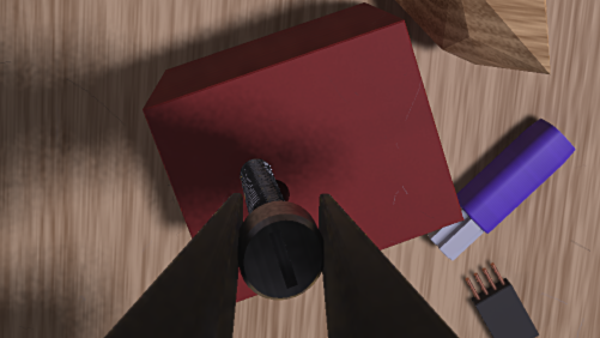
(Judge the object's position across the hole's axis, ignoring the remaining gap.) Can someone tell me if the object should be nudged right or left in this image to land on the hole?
It should be nudged right.

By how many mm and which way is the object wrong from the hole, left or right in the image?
3.8 mm left

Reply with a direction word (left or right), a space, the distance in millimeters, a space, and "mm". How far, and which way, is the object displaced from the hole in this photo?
left 3.8 mm

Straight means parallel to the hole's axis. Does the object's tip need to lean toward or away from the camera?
It needs to lean toward the camera.

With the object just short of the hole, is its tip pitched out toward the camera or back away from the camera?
Back away from the camera

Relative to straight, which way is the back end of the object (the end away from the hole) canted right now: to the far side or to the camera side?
Camera side

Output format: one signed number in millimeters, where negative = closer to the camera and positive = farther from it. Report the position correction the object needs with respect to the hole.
8.4

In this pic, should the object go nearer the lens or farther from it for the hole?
Farther

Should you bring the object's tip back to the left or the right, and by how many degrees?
The right, 5°

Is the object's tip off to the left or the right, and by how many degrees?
The left, 5°

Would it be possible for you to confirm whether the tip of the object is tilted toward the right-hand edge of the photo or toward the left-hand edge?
It is tilted toward the left-hand edge.
